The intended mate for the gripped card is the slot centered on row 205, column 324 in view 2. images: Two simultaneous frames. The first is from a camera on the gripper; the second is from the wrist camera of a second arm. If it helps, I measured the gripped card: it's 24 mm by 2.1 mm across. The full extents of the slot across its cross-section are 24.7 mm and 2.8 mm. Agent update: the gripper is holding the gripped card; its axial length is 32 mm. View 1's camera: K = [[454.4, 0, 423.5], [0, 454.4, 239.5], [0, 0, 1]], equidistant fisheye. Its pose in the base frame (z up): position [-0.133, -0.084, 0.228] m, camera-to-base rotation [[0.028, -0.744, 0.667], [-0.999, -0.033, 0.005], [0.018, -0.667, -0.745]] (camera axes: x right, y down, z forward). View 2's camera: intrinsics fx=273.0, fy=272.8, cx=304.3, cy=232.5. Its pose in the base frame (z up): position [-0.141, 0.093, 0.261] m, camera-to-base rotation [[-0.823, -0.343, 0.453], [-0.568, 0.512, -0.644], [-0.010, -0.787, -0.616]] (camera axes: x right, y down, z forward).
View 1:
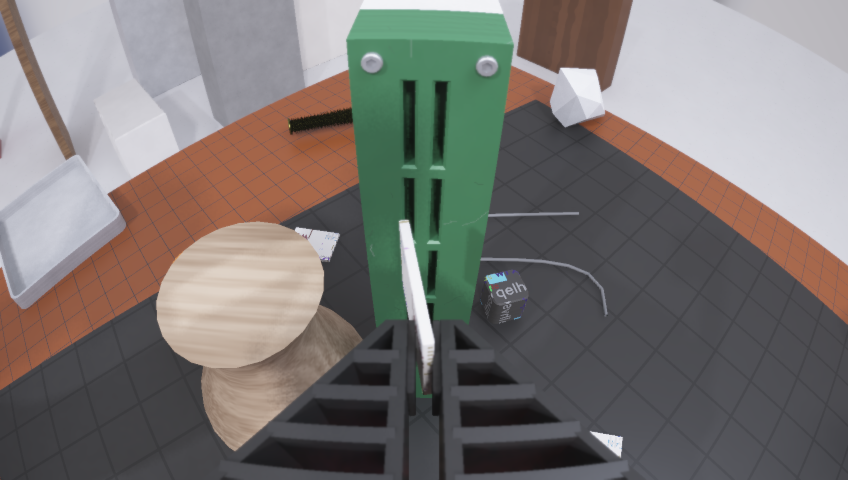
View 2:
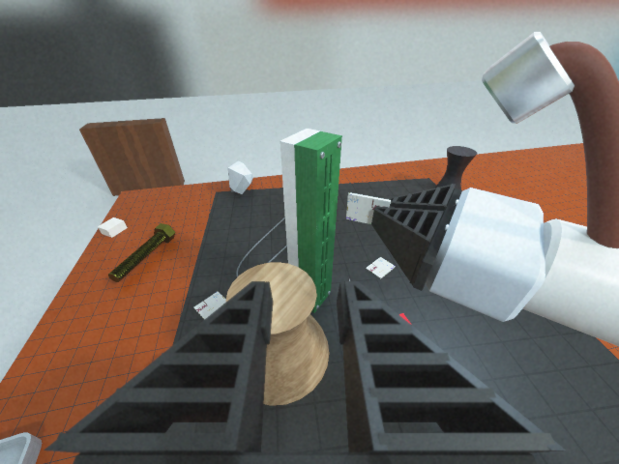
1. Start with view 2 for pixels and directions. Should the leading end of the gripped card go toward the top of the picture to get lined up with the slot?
No
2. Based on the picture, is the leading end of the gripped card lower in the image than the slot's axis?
No
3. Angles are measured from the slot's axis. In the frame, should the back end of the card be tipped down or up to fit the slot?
down
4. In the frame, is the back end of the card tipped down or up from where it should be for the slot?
up
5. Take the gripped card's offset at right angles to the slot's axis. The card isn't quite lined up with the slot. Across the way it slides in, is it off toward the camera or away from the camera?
toward
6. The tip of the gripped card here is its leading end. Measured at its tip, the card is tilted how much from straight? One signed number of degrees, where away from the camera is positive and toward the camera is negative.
-8.8°
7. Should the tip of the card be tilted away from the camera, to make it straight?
Yes
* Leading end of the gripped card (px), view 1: [405, 254]
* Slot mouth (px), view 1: [409, 212]
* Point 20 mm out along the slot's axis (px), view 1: [405, 267]
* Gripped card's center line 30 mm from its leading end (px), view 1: [426, 363]
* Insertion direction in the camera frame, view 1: [0.03, -0.74, 0.67]
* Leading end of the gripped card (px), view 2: [347, 206]
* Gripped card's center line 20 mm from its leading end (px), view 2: [372, 211]
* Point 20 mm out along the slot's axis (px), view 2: [345, 212]
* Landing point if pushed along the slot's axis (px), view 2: [325, 198]
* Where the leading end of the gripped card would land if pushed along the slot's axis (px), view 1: [409, 196]
